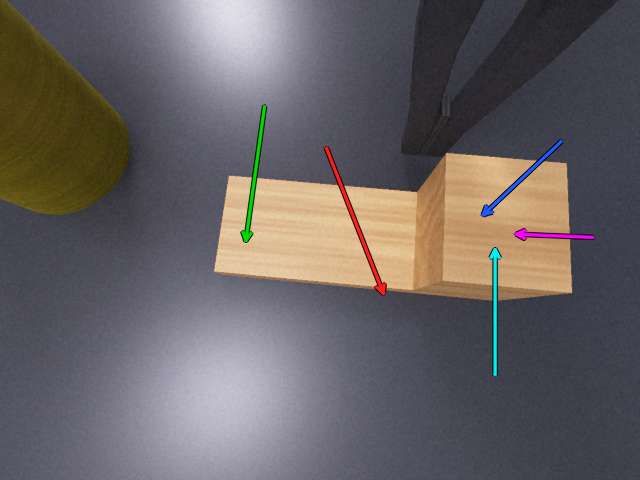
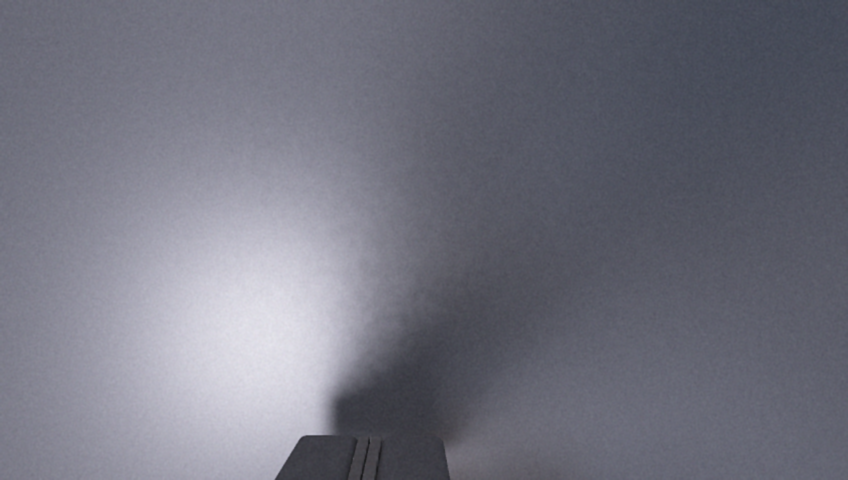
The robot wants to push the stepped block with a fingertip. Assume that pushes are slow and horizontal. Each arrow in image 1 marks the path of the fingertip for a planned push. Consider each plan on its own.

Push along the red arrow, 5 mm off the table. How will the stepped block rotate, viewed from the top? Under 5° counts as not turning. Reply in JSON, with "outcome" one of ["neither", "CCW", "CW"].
{"outcome": "CCW"}

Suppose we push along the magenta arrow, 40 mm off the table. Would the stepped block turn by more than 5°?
No.

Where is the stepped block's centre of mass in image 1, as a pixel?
(417, 236)
